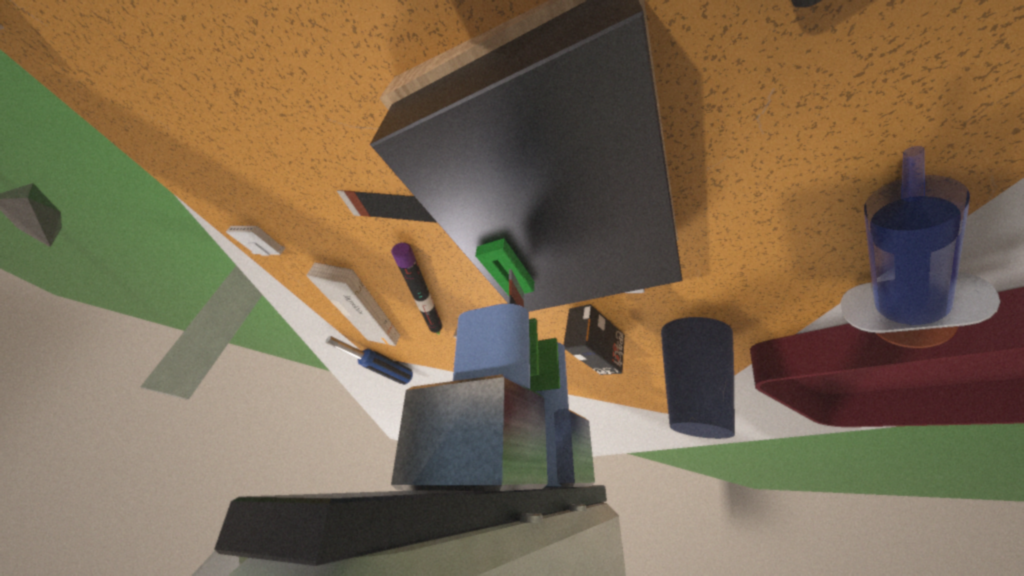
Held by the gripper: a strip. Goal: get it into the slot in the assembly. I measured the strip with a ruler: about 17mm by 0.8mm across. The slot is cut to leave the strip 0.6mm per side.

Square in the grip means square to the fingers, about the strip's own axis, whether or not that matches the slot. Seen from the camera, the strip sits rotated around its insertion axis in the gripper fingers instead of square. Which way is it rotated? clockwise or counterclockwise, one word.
clockwise
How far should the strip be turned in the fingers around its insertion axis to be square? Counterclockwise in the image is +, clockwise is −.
10°
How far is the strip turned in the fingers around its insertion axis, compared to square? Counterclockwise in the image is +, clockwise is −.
-10°
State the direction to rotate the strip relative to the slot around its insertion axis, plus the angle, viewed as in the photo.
counterclockwise, 10°
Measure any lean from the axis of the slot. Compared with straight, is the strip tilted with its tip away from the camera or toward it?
It's tilted with its tip toward the camera.
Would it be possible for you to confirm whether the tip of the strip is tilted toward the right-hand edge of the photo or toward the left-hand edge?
It is tilted toward the left-hand edge.
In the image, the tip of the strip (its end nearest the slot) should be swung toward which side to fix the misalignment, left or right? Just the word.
right
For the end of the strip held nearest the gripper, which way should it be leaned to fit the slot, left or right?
left
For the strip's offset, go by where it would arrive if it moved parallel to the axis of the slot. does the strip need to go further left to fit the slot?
yes
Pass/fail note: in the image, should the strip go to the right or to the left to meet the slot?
To the left
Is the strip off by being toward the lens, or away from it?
Toward the lens, 2.3 mm.
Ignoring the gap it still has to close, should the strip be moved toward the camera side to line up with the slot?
No
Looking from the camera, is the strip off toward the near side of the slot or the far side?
Near side
